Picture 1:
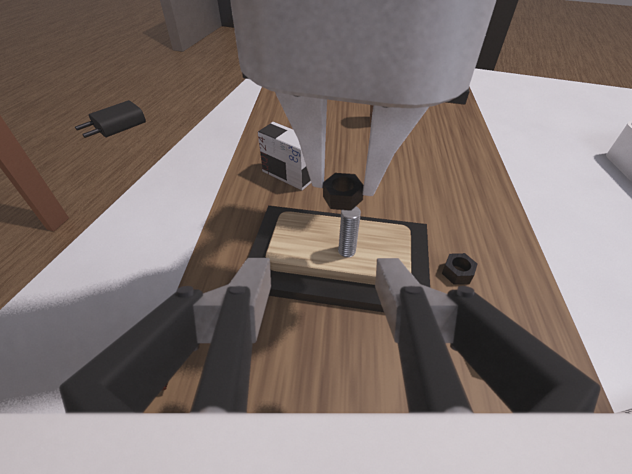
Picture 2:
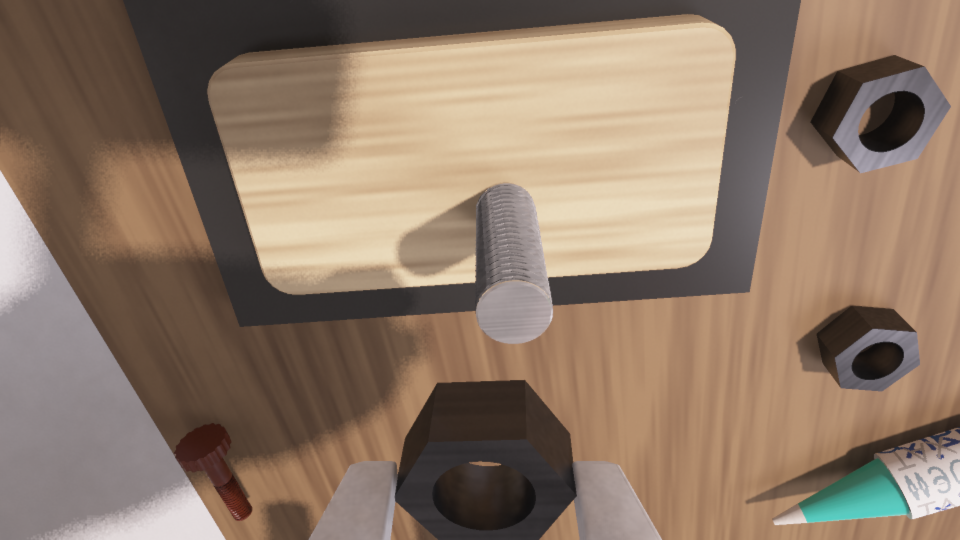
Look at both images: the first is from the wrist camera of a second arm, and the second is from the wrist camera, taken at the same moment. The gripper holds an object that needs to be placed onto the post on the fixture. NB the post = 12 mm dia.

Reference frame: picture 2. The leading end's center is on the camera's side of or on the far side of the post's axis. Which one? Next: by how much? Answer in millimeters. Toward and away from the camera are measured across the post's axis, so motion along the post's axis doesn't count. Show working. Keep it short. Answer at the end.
Picture 2: leading end at [486, 434], post at [514, 314]
Picture 1: leading end at [342, 198], post at [351, 211]
Let g be the gap along the axis, d the offset away from picture 2's camera, and s the offset to the right in picture 2
s ≈ -4.7 mm
In picture 2 it looks 15.6 mm out along the axis: 0.58 g + 0.81 d + 0.04 s = 15.6
In picture 1 it looks 6.4 mm out along the axis: 0.74 g - 0.67 d - 0.04 s = 6.4
Solving: g = 15.8 mm, d = 8.2 mm
Answer: 8.2 mm to the far side
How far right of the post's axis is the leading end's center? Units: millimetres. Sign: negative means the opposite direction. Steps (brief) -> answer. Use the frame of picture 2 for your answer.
Leading end at [486, 434], post at [514, 314]
Gap along the axis ≈ 15.8 mm
Pushed straight on, it lands at [485, 358]
Its miss has a component of 30.6 px left
Scale that way ≈ 6.55 px/mm
Offset = 30.6 / 6.55 = 4.7 mm
Answer: -4.7
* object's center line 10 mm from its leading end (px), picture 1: [343, 184]
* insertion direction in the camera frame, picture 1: [0.00, 0.68, 0.73]
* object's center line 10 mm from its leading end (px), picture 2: [483, 496]
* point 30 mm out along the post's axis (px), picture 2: [527, 478]
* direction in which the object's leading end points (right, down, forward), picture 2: [0.04, -0.52, 0.85]
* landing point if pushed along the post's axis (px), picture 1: [341, 219]
